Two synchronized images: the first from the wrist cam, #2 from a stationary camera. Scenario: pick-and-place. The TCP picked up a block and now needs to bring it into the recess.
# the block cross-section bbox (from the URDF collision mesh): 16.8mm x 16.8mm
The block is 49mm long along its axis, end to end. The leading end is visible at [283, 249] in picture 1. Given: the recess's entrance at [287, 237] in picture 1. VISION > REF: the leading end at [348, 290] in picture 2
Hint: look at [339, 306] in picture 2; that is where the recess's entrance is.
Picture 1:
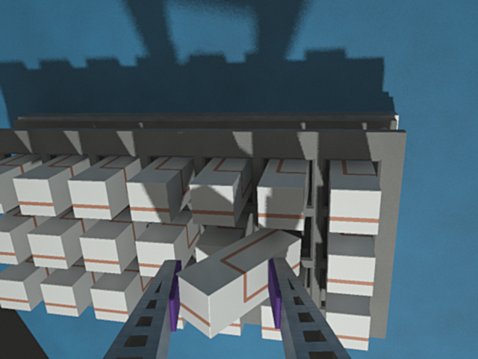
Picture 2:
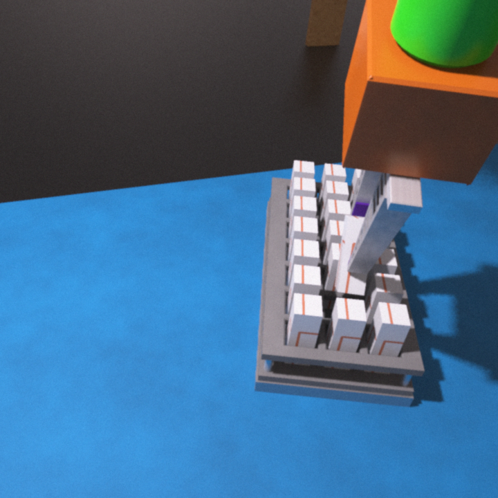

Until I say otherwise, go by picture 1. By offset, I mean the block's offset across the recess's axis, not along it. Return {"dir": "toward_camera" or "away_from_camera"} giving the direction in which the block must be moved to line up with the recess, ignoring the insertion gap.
{"dir": "away_from_camera"}
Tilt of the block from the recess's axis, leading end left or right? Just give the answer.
right
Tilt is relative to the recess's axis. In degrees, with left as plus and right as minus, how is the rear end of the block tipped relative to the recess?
+32°
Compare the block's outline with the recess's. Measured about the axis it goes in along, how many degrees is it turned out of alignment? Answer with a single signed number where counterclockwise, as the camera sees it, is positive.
-3 degrees
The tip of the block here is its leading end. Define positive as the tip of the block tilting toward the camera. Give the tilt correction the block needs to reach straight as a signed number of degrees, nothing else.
-5
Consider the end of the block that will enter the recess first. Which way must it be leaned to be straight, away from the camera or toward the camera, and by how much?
Away from the camera, 5°
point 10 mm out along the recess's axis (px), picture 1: [285, 248]
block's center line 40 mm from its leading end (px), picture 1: [211, 293]
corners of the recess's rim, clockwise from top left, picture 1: [264, 215], [311, 217], [310, 259], [265, 255]
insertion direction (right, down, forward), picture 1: [0.21, -0.34, 0.92]
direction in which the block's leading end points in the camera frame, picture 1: [0.70, -0.26, 0.67]
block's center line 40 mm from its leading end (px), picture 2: [358, 230]
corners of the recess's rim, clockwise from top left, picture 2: [323, 294], [353, 297], [356, 320], [325, 316]
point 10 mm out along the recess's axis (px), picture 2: [342, 296]
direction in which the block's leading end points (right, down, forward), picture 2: [-0.12, 0.98, 0.15]
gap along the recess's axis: 15.7 mm
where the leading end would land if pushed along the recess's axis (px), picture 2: [344, 307]
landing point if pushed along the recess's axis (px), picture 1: [287, 231]
